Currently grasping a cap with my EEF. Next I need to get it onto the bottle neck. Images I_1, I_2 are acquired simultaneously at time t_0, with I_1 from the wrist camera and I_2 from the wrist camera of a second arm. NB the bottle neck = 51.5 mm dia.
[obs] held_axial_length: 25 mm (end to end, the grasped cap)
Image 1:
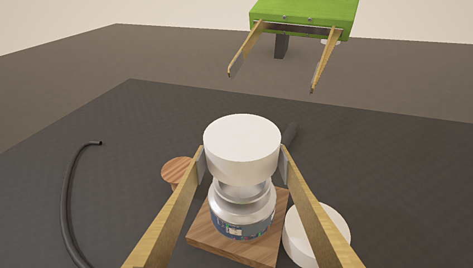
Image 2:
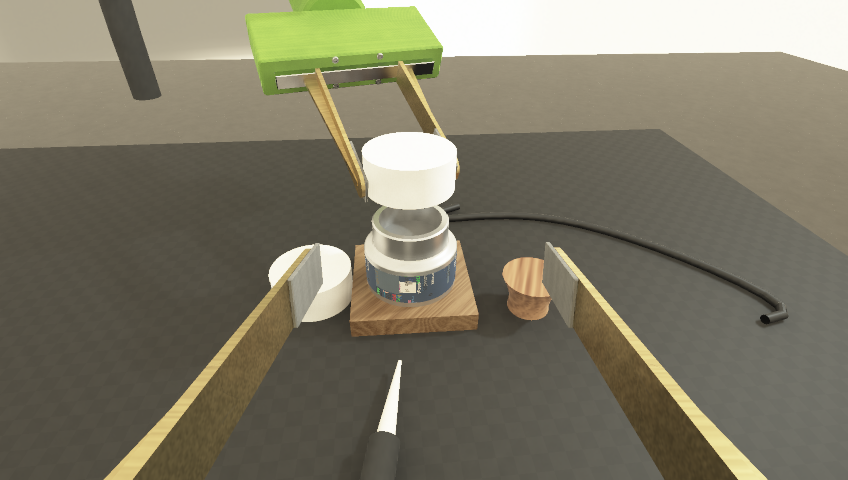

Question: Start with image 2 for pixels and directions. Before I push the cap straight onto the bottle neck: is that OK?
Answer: Yes. It's lined up and straight, so slide it straight on.
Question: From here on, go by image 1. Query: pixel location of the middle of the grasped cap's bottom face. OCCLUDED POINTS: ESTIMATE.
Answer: (242, 159)
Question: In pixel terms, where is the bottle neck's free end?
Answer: (242, 178)
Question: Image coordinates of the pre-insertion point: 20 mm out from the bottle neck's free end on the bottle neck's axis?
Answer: (241, 162)
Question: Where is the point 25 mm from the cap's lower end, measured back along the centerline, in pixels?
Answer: (241, 134)
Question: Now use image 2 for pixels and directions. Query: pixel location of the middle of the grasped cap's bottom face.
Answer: (409, 186)
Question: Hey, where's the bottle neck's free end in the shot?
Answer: (410, 217)
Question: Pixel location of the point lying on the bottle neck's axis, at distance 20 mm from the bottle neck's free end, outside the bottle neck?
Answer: (410, 191)
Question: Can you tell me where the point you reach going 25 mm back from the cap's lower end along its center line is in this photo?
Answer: (409, 149)
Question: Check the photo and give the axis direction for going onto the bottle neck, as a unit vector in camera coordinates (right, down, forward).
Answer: [-0.01, 0.81, 0.58]
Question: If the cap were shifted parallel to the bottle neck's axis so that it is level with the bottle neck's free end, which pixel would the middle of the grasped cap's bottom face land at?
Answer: (410, 217)
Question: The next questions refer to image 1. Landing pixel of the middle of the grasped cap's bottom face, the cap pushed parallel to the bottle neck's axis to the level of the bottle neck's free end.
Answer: (242, 178)
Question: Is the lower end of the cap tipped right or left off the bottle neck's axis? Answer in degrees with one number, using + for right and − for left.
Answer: 0
